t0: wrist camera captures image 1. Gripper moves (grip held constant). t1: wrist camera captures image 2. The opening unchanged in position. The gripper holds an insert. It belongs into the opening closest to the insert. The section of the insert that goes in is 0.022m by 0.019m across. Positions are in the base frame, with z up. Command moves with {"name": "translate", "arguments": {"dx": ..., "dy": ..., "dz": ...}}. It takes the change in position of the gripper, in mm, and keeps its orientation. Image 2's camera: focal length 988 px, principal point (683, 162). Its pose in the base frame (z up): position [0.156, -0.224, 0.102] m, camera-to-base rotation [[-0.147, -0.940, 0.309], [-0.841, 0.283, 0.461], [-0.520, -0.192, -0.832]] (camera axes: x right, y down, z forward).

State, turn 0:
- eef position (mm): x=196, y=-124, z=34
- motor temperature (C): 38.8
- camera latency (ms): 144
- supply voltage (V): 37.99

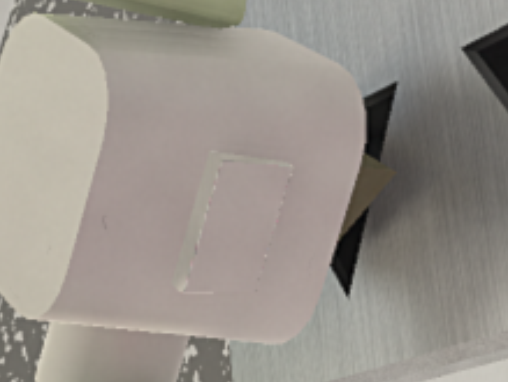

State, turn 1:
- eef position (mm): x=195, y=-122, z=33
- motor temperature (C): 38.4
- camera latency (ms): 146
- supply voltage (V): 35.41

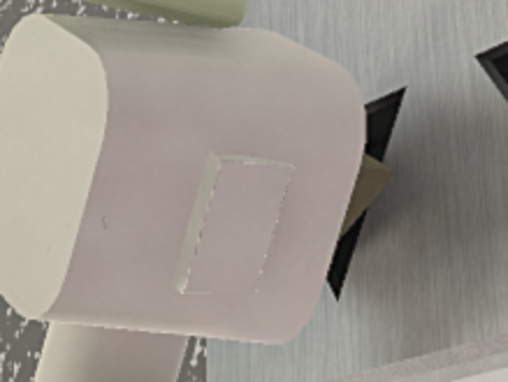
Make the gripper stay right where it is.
{"name": "translate", "arguments": {"dx": 0, "dy": 0, "dz": 0}}
